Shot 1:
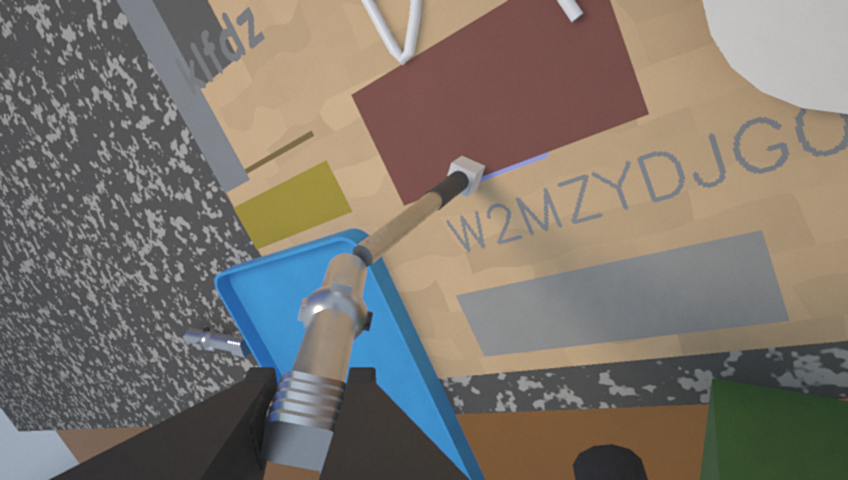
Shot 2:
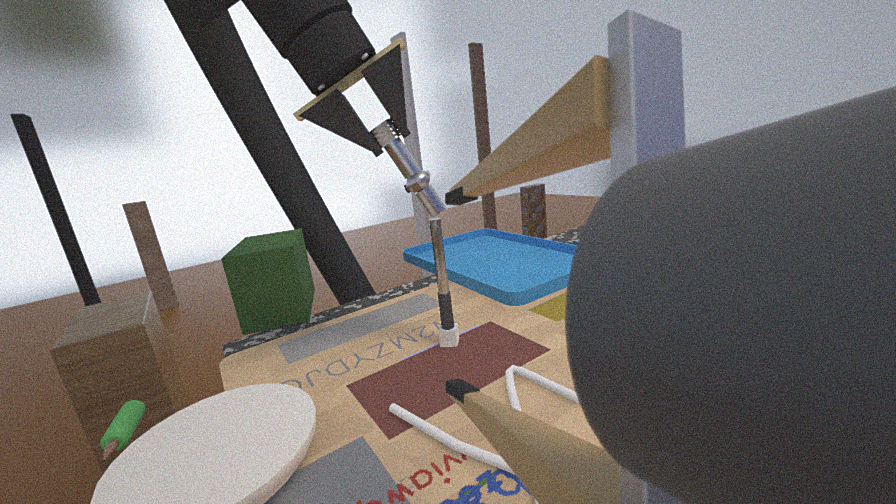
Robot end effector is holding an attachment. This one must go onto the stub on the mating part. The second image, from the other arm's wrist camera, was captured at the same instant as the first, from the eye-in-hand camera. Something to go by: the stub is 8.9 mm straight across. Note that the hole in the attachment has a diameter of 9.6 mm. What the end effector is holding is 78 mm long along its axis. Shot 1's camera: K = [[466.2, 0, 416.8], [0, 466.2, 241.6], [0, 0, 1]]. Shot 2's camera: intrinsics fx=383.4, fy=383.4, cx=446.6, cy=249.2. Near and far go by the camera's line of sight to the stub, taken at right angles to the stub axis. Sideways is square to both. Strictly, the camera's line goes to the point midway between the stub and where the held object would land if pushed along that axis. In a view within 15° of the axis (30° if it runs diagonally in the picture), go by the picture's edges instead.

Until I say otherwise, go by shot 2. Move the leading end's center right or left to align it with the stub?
left

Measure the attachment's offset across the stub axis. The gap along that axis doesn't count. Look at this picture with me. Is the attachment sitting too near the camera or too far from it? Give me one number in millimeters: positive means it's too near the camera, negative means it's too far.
-4.9 mm

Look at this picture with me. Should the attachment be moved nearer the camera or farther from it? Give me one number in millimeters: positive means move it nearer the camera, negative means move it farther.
+4.9 mm

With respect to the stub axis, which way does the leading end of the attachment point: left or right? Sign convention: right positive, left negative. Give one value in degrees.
26.9

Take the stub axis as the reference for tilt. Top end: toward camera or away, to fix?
away

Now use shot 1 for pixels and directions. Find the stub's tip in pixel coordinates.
[362, 256]

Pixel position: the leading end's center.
[347, 270]

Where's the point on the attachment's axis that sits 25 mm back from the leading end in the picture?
[336, 308]

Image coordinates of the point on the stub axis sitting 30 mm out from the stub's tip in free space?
[310, 297]

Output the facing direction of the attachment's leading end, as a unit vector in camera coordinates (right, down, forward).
[0.00, -0.44, 0.90]

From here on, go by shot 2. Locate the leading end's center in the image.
[438, 211]

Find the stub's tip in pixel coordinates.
[434, 218]

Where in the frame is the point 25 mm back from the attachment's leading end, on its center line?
[420, 185]

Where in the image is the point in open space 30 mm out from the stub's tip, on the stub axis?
[430, 180]

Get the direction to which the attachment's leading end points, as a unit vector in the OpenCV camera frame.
[0.55, 0.79, 0.29]

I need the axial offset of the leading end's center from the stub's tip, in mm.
4.4

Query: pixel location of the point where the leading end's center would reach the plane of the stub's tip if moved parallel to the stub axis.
[439, 217]

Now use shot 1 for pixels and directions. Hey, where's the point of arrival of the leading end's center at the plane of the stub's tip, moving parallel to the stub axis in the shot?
[354, 264]
